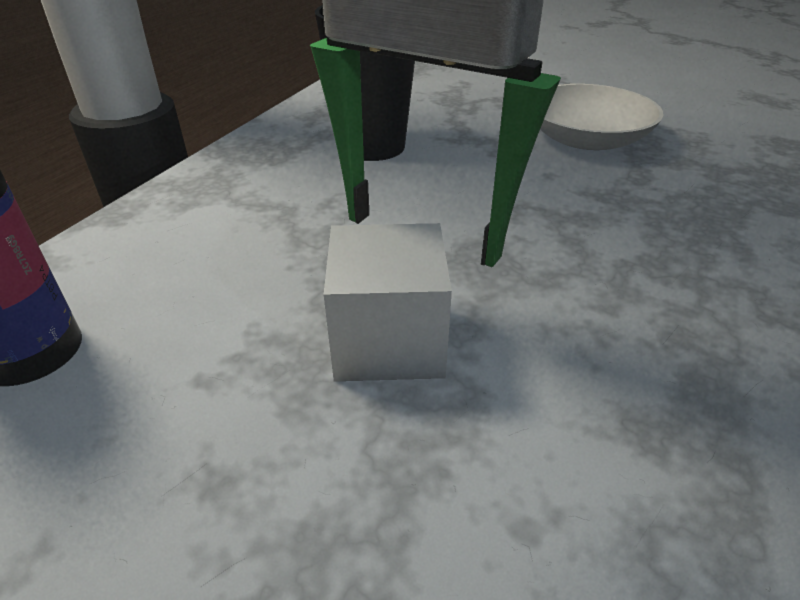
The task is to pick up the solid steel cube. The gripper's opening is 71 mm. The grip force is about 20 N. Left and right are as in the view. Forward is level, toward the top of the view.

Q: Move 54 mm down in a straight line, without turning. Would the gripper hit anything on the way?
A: Yes.
